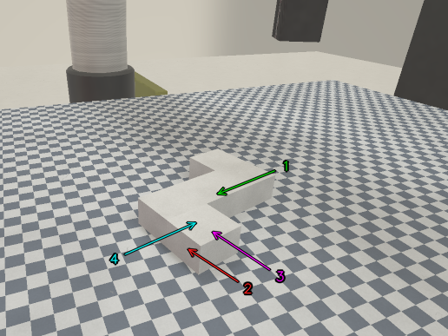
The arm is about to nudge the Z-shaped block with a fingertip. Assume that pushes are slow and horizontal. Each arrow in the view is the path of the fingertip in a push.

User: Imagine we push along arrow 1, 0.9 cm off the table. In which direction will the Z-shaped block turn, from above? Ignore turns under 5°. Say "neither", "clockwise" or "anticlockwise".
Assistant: neither

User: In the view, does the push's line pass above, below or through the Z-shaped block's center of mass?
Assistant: Through it

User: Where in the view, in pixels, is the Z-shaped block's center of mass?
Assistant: [210, 198]

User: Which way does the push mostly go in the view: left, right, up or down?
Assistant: left

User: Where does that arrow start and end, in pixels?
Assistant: From [274, 170] to [218, 193]
